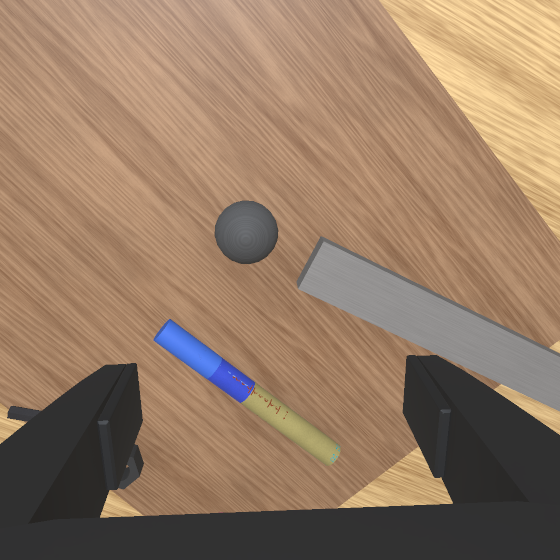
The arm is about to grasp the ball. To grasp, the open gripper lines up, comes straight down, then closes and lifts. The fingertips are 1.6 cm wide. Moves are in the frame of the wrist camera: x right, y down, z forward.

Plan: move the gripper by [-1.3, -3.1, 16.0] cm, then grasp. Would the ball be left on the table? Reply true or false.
true
